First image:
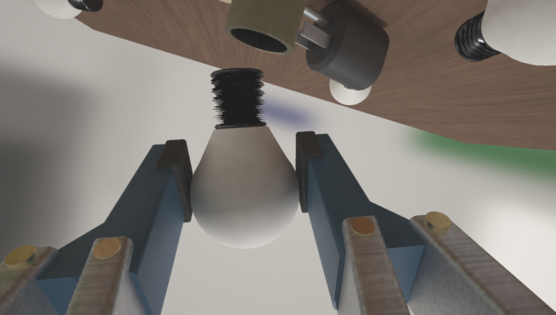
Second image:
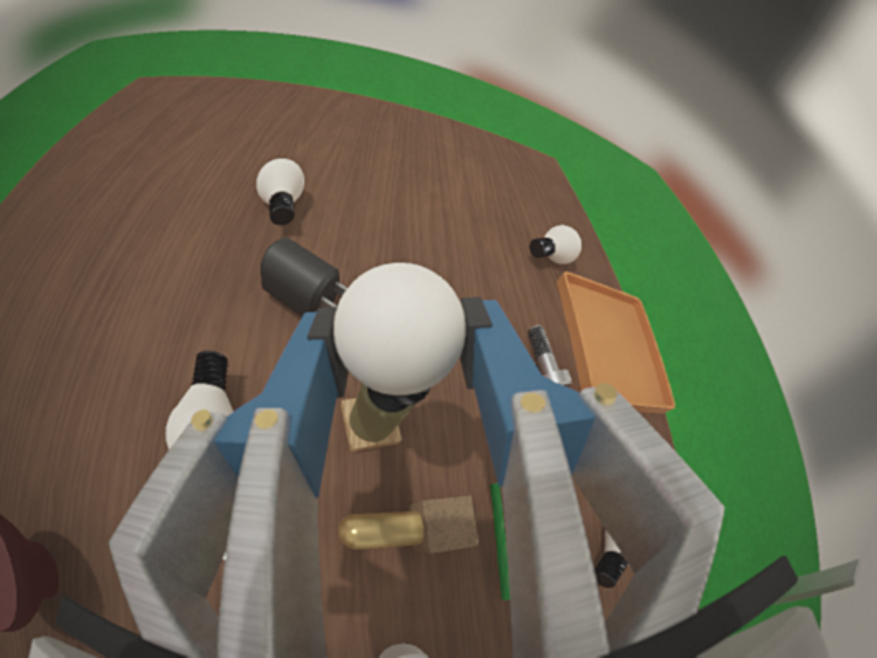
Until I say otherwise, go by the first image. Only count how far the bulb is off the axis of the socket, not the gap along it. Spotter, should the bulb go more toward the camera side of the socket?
No
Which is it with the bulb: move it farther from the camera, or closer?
Move it farther from the camera, 2 mm.
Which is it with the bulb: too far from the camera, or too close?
Too close to the camera, 2 mm.
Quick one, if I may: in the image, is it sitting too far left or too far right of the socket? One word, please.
left
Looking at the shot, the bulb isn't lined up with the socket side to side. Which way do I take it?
Right
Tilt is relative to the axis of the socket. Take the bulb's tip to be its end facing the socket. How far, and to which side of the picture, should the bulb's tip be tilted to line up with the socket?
19° to the right
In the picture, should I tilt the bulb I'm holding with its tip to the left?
No
